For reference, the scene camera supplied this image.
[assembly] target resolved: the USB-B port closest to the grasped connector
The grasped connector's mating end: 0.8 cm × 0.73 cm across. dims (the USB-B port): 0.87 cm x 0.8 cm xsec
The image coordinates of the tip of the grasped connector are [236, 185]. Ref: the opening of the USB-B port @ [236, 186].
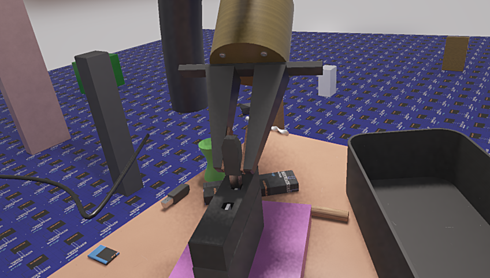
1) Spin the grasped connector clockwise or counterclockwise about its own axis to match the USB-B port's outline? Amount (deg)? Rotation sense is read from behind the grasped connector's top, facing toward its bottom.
Hard to tell from this view: probably between 5 deg clockwise and 35 deg counterclockwise. A closer look or another angle would help.
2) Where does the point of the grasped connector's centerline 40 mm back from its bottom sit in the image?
[230, 139]
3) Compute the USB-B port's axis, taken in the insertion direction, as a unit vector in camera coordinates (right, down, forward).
[0.10, 0.89, 0.45]
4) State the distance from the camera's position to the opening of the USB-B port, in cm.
27.6 cm
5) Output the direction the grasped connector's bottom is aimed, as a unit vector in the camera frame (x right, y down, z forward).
[0.10, 0.89, 0.44]
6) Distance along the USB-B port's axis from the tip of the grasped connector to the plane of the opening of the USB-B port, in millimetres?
1.2 mm
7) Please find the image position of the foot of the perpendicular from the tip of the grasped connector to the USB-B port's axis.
[236, 185]
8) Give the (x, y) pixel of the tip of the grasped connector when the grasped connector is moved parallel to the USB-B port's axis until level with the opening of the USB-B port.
[236, 186]
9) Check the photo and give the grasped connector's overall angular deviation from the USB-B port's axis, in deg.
0 deg
